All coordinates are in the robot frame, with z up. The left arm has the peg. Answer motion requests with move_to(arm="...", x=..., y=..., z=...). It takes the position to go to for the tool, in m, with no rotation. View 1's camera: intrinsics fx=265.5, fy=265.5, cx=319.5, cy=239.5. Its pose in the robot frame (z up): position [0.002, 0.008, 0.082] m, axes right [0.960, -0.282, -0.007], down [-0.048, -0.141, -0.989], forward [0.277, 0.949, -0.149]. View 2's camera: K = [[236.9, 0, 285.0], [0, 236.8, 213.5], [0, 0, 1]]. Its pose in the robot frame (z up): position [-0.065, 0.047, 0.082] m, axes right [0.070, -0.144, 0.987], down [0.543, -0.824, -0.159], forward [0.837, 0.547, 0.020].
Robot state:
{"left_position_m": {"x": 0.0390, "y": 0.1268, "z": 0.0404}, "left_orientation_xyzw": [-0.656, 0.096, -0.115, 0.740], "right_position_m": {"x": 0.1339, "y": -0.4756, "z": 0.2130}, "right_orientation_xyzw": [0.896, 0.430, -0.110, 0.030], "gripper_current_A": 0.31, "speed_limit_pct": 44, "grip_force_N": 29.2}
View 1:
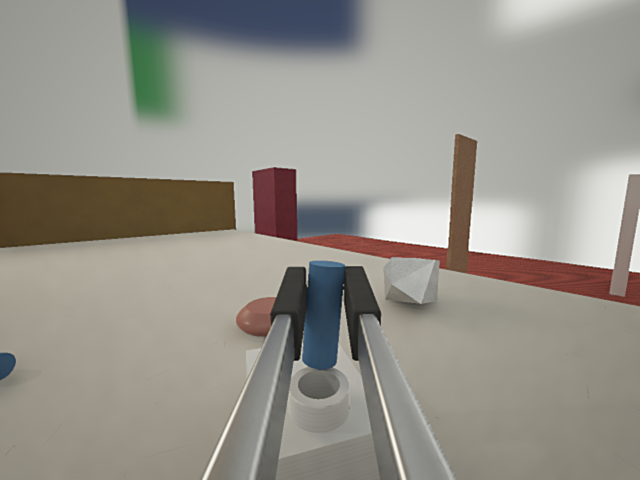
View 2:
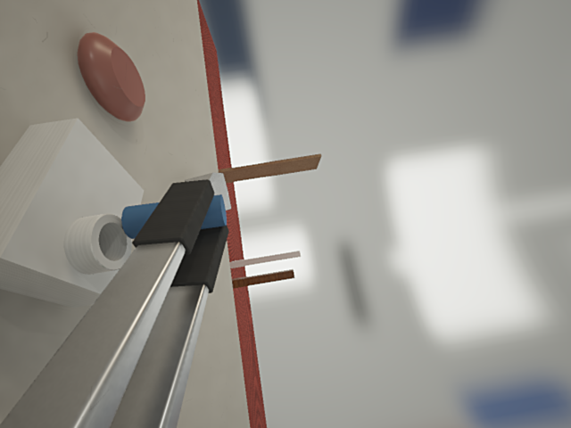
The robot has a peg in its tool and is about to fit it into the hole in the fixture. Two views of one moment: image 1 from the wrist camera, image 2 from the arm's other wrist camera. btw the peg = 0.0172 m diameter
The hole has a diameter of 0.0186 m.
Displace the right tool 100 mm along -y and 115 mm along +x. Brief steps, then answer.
Now at {"x": 0.1339, "y": -0.4756, "z": 0.2130}
Move by {"x": 0.1150, "y": -0.1000, "z": 0.0000}
x: 0.1339 + 0.1150 = 0.2489
y: -0.4756 - 0.1000 = -0.5756
z: 0.2130 + 0.0000 = 0.2130
Answer: move_to(arm="right", x=0.2489, y=-0.5756, z=0.2130)
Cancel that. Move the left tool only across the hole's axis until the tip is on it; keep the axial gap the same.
move_to(arm="left", x=0.0351, y=0.1143, z=0.0404)
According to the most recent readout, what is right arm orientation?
[0.896, 0.430, -0.110, 0.030]
